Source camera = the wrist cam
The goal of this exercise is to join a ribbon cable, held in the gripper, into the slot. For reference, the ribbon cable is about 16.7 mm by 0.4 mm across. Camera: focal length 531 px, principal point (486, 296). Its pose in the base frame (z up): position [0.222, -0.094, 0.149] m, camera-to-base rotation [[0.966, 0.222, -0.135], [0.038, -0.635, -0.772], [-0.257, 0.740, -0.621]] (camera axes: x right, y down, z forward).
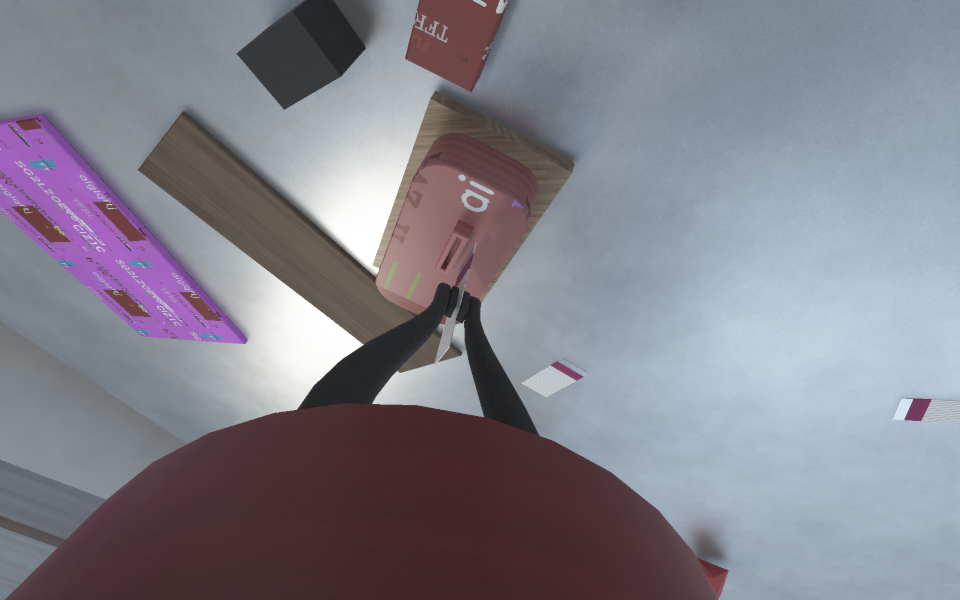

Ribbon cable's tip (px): (467, 256)
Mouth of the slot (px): (450, 254)
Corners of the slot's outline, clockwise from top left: (456, 237), (461, 240), (444, 270), (440, 268)
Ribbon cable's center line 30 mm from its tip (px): (446, 335)
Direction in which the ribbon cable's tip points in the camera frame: [0.19, -0.84, 0.52]
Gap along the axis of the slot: 3.0 mm
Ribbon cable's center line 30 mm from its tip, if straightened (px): (439, 326)
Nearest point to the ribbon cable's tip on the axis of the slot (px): (448, 261)
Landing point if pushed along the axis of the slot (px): (470, 250)

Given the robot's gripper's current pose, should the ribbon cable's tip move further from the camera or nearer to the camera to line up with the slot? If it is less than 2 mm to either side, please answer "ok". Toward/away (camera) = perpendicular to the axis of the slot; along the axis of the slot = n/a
Further

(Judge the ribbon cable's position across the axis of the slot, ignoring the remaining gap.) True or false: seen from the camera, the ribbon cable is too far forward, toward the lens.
True

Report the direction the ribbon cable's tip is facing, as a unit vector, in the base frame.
[-0.07, 0.14, -0.99]

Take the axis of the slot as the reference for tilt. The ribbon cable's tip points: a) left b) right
a

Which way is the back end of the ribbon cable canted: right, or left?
It's canted right.

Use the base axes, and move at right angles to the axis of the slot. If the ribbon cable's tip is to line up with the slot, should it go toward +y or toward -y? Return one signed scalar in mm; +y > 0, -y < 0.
-4.4

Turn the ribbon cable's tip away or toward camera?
away

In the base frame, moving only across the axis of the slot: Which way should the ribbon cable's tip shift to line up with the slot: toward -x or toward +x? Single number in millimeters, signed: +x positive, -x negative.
-6.9

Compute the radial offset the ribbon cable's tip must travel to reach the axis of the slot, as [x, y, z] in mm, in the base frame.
[-6.9, -4.4, 0.0]

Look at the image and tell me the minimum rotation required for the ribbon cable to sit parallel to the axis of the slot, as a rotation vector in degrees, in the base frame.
[-8, -4, 0]
